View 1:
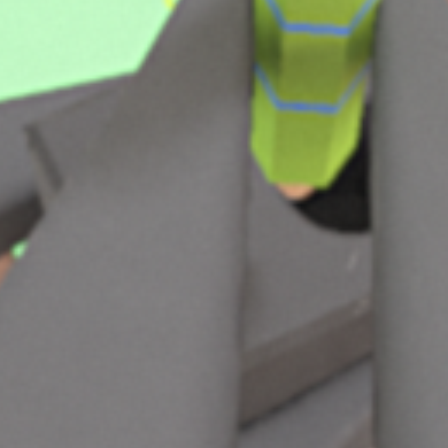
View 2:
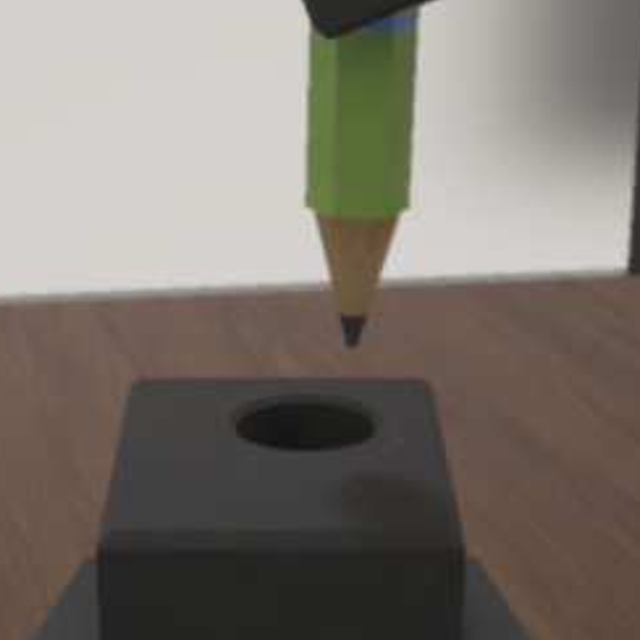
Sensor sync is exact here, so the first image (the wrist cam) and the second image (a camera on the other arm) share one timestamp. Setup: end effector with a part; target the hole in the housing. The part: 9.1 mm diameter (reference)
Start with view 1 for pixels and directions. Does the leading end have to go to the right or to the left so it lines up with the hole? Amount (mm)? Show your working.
Leading end at (293, 195), hole at (351, 164)
Gap along the axis ≈ 10.4 mm
Pushed straight in, it lands at (293, 237)
Its miss has a component of 55.4 px to the left
Scale that way ≈ 10.84 px/mm
Offset = 55.4 / 10.84 = 5.1 mm
Answer: 5.1 mm right
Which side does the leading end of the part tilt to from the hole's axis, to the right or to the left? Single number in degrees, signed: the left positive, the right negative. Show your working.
Leading end at (293, 195)
30 mm back along its center line: (311, 50)
If it were straight, that would be at (293, 50)
The difference has a component of 17.2 px to the right
At about 13.12 px/mm, that's 17.2 / 13.12 = 1.3 mm
Its rear end leans asin(1.3 / 30) = 2° that way, so its leading end points to the left
Answer: 2
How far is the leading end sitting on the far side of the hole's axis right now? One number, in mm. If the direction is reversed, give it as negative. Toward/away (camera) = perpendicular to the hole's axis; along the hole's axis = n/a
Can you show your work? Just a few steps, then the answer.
View 1: leading end at (293, 195), hole at (351, 164)
View 2: leading end at (352, 345), hole at (305, 421)
Let g be the gap along the axis, d the offset away from view 1's camera, and s the offset to the right in view 1
s ≈ -5.1 mm
In view 1 it looks -3.0 mm out along the axis: 0.38 g + 0.92 d + 0.03 s = -3.0
In view 2 it looks 6.7 mm out along the axis: 0.93 g + 0.17 d + 0.33 s = 6.7
Solving: g = 10.4 mm, d = -7.4 mm
Answer: -7.4
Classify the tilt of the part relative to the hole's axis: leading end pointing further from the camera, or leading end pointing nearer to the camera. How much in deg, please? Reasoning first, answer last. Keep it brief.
Leading end at (293, 195)
30 mm back along its center line: (311, 50)
If it were straight, that would be at (293, 50)
The difference has a component of 0.9 px further from the camera
At about 11.89 px/mm, that's 0.9 / 11.89 = 0.1 mm
Its rear end leans asin(0.1 / 30) = 0° that way
Answer: 0°
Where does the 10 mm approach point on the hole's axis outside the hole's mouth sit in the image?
(353, 121)
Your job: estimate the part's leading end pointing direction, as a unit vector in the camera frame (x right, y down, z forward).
[-0.05, 0.43, 0.90]
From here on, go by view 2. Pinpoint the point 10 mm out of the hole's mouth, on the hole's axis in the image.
(305, 321)
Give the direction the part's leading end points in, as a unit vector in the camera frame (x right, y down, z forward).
[-0.02, 0.91, 0.41]
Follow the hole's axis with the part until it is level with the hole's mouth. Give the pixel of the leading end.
(350, 453)
